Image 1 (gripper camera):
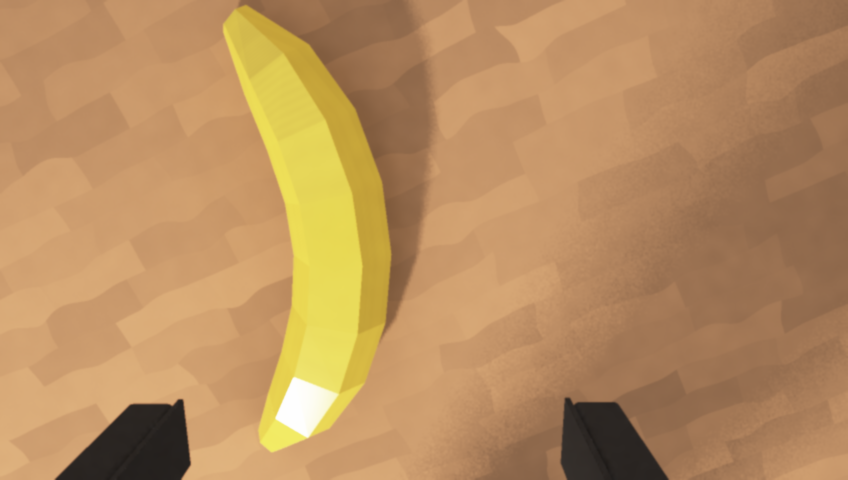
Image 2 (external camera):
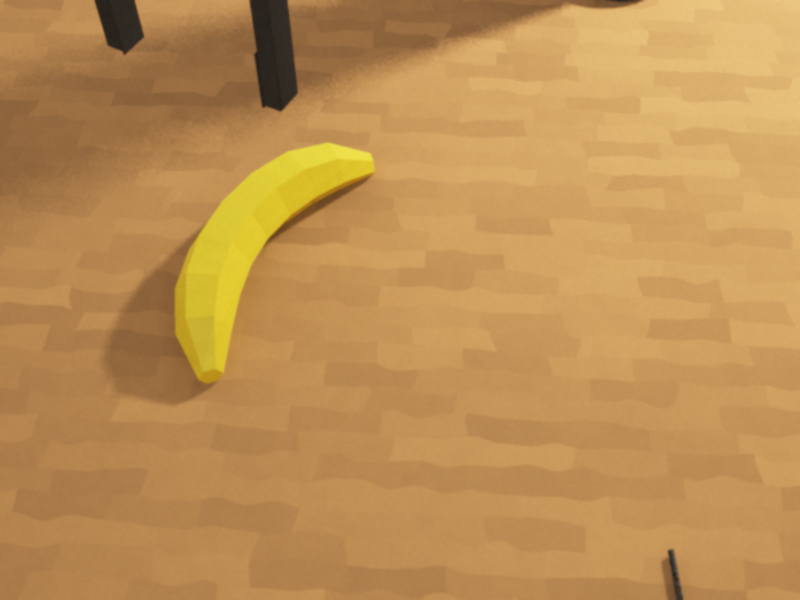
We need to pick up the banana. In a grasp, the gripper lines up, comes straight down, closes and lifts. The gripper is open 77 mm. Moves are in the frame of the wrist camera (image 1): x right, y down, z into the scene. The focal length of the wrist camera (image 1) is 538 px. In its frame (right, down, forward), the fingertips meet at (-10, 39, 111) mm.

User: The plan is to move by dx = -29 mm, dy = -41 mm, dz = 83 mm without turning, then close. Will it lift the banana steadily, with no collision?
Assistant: Yes.

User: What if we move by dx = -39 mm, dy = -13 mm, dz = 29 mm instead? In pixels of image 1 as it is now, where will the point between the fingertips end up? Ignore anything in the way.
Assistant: (233, 341)

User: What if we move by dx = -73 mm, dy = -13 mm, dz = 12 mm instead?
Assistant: (61, 353)
